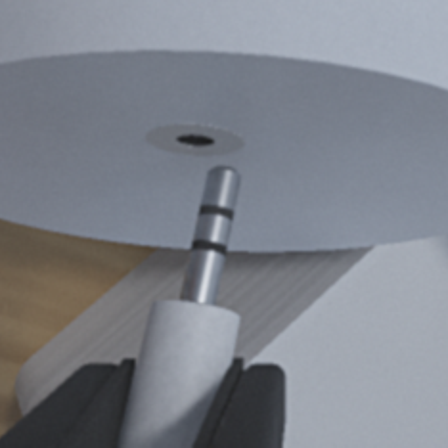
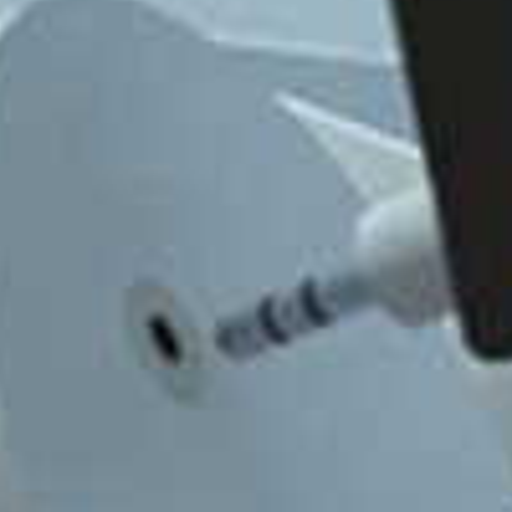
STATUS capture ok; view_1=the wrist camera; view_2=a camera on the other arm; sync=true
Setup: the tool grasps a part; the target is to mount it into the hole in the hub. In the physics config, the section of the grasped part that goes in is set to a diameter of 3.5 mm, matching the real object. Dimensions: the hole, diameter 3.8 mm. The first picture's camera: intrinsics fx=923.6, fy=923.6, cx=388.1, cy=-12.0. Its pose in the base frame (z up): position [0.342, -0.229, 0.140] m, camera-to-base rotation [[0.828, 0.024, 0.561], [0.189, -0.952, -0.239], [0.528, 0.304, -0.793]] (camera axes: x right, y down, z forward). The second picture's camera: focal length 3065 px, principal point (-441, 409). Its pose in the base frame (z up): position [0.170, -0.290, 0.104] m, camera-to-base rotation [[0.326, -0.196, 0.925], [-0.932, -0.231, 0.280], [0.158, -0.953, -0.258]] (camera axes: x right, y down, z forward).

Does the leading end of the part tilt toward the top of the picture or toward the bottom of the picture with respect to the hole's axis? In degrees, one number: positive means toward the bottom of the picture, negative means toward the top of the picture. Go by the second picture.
-3

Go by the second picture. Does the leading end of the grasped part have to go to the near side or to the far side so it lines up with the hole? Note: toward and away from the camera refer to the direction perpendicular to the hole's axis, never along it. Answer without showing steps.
Near side

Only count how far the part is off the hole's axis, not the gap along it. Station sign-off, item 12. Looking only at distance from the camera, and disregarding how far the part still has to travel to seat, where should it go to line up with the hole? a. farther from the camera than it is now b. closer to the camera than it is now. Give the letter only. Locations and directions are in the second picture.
b

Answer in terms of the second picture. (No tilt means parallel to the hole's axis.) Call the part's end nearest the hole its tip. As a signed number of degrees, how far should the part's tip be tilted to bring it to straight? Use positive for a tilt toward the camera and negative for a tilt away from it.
+6°

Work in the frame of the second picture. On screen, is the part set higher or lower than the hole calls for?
lower

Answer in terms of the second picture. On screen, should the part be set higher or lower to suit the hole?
higher
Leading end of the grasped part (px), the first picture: (225, 169)
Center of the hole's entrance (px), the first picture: (195, 140)
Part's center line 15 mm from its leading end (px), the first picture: (193, 321)
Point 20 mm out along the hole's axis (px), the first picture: (173, 355)
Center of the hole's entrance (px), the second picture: (165, 339)
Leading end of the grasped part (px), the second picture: (225, 342)
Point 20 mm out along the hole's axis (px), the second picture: (420, 212)
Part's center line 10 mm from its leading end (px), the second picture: (345, 290)
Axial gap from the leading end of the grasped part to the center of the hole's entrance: 0.002 m
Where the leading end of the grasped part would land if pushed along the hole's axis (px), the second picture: (204, 351)
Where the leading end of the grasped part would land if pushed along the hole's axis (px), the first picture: (226, 153)

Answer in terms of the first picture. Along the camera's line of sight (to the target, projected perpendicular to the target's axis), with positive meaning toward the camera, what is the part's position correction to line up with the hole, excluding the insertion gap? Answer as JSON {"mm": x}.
{"mm": 4}
